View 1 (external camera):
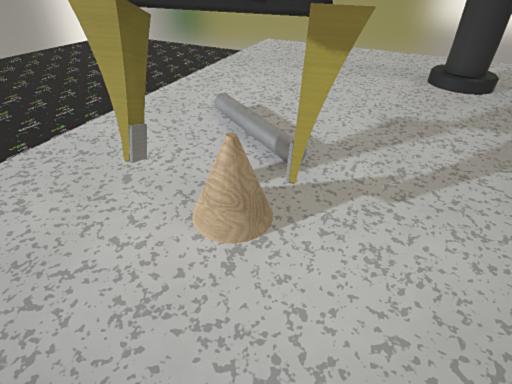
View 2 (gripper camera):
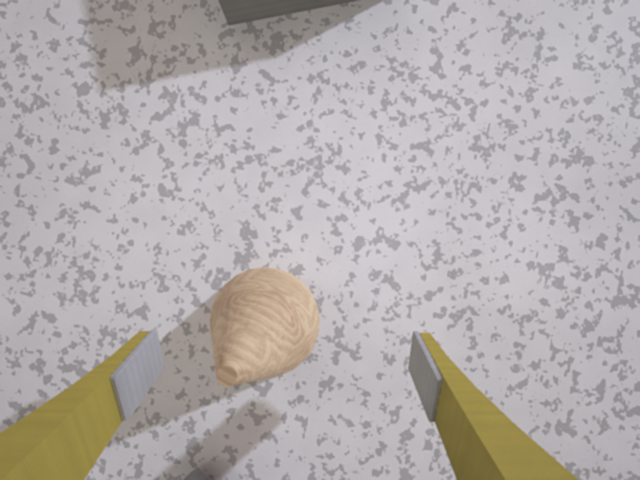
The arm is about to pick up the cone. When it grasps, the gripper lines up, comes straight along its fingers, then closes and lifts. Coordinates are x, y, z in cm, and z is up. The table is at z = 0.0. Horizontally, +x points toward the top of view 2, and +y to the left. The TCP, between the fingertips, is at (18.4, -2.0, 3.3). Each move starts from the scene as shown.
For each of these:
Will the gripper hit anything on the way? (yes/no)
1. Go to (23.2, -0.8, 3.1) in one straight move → no
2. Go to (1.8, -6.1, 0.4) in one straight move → yes
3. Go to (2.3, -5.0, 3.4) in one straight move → no
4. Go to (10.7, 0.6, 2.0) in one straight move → no
